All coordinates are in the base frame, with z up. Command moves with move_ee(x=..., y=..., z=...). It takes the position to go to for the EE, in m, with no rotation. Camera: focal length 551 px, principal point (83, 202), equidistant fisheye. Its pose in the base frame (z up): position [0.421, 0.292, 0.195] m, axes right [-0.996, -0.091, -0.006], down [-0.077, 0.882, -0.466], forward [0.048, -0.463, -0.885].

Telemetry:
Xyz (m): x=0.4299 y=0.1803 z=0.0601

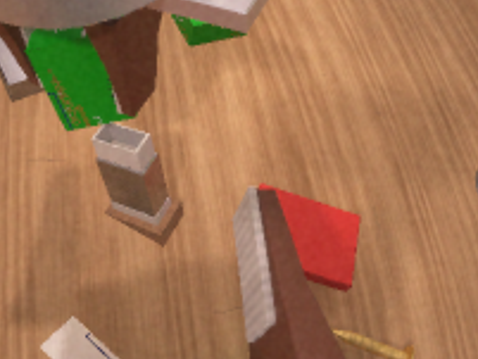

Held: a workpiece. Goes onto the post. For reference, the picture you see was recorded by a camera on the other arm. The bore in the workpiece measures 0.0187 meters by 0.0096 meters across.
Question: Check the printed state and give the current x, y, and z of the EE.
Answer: x=0.4299 y=0.1803 z=0.0601
